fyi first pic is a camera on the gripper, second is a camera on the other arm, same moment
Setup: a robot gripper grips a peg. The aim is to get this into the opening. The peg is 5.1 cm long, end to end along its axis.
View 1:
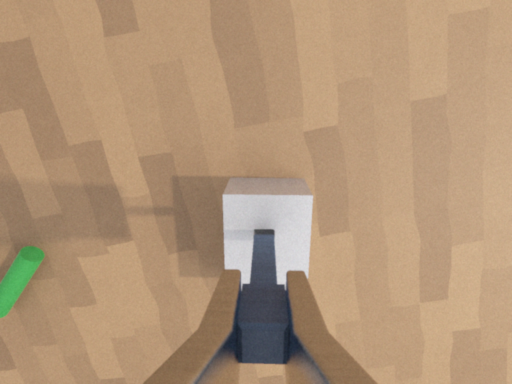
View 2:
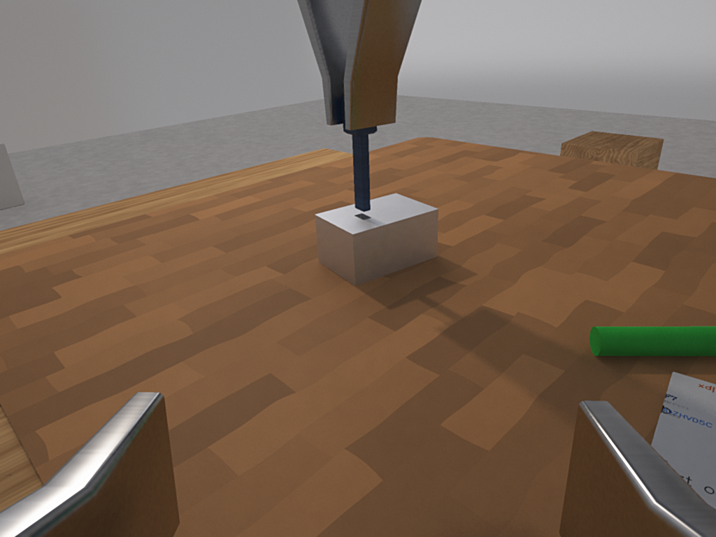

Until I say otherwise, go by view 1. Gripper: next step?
It's lined up and straight, so slide it straight in.

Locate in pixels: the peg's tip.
(264, 239)

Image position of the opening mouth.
(264, 234)

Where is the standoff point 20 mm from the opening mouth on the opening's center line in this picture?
(263, 261)

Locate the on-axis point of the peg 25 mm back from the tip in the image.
(263, 277)

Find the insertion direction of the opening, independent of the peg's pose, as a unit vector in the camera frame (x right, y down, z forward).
[0.03, -0.29, 0.96]

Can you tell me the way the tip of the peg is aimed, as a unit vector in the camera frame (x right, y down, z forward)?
[0.03, -0.30, 0.95]

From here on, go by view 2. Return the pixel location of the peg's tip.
(362, 209)

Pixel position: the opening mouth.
(362, 216)

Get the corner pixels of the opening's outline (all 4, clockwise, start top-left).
(353, 215), (362, 213), (372, 217), (363, 220)

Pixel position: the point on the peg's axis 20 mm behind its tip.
(361, 167)

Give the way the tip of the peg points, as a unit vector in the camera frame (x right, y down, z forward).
[0.04, 0.90, 0.43]

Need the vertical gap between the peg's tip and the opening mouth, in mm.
4

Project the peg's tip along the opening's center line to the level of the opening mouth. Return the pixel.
(363, 216)

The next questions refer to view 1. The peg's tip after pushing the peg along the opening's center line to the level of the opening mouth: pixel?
(264, 235)
